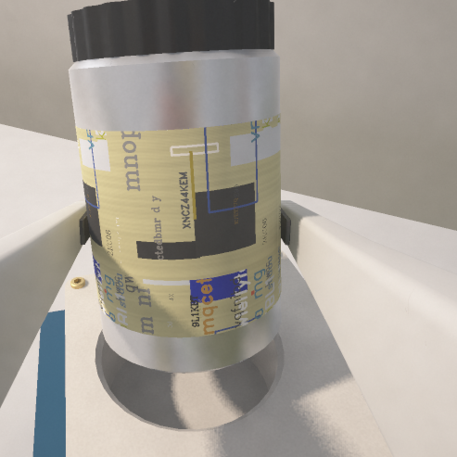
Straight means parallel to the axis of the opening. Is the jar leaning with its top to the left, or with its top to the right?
Top to the left

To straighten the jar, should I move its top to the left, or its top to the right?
Top to the right

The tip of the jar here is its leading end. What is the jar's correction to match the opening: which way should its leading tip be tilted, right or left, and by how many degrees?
Left, 4.0 degrees

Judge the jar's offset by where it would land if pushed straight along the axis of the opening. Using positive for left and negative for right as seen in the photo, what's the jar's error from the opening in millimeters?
-1 mm

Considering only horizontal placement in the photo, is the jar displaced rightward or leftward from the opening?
It's displaced rightward.

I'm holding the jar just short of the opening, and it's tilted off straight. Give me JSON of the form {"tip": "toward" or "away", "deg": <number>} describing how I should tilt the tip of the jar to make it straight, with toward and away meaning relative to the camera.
{"tip": "away", "deg": 12.8}

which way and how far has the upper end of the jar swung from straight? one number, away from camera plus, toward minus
+12.8°

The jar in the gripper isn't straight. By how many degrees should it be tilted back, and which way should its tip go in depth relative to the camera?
12.8°, tip away from the camera
